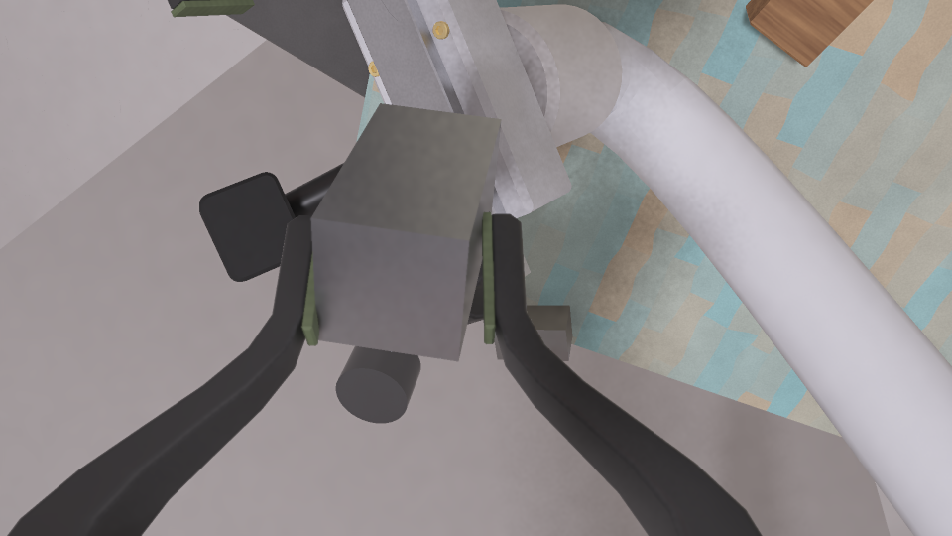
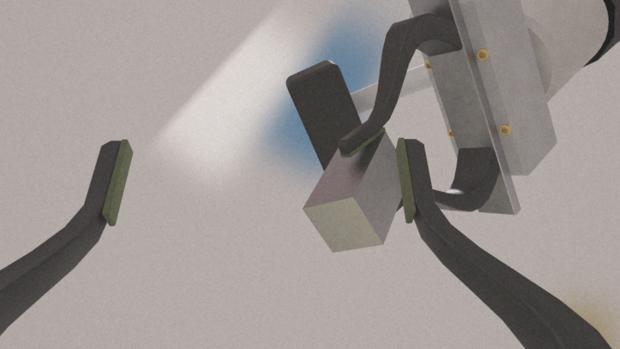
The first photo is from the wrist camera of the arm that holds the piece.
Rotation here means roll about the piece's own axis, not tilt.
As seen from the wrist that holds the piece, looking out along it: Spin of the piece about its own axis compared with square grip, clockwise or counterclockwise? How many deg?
5 degrees clockwise
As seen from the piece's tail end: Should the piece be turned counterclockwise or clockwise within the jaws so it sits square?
counterclockwise
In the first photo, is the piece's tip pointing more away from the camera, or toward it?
away
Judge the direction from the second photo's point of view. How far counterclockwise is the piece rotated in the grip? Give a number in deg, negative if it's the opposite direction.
5
